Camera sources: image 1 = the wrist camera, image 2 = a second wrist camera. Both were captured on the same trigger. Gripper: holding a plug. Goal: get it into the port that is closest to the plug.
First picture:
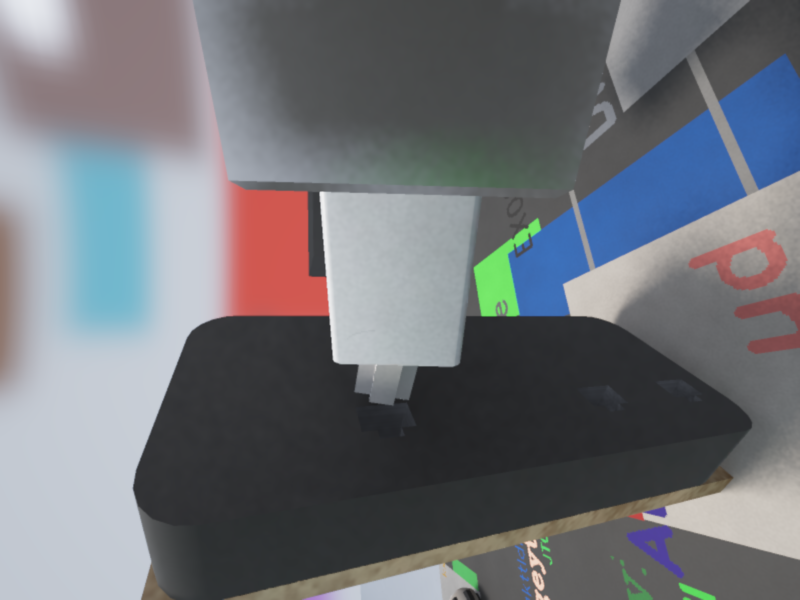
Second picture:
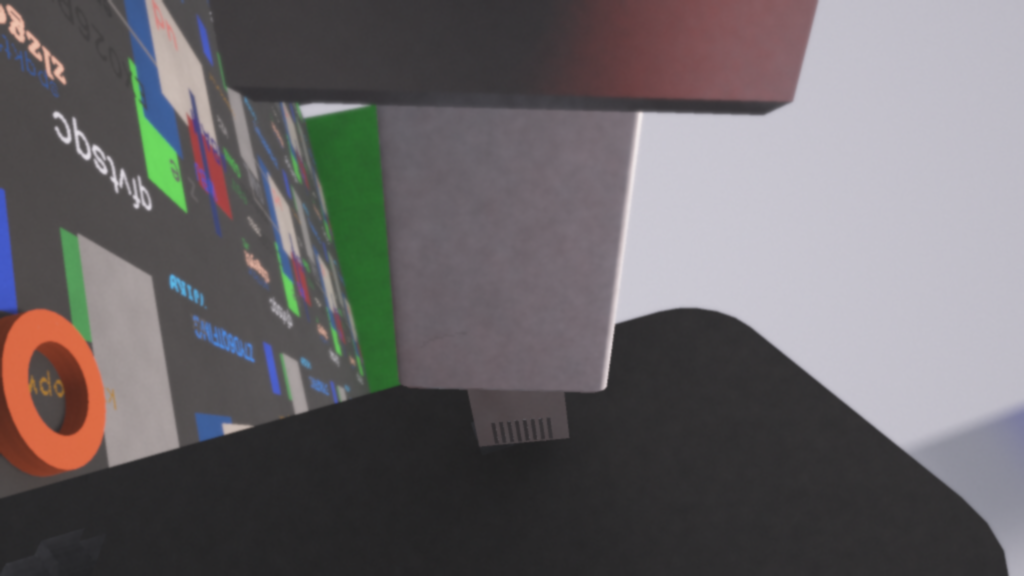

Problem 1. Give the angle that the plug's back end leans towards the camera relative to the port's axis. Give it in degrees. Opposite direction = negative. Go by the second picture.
-2

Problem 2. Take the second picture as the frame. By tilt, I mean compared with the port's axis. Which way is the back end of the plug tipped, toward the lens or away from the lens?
Away from the lens

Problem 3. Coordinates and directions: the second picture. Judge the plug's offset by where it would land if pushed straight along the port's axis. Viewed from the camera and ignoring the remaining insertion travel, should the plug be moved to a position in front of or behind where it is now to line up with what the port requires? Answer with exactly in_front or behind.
behind

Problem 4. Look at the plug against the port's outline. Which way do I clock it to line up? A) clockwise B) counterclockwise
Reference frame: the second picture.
B

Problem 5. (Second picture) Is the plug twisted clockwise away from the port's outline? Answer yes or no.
Yes

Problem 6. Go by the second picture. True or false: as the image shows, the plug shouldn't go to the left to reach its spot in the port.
False

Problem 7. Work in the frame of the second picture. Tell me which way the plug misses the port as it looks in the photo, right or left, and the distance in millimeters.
Right, 1.1 millimeters
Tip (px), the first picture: (382, 386)
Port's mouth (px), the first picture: (385, 416)
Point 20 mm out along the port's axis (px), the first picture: (402, 338)
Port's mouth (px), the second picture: (515, 426)
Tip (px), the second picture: (523, 425)
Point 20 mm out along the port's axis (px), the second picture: (497, 310)
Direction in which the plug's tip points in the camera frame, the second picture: [0.13, 0.87, 0.47]
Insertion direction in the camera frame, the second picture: [0.12, 0.86, 0.50]
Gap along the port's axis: 0.42 cm
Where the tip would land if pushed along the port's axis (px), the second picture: (527, 448)
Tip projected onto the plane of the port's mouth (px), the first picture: (379, 400)
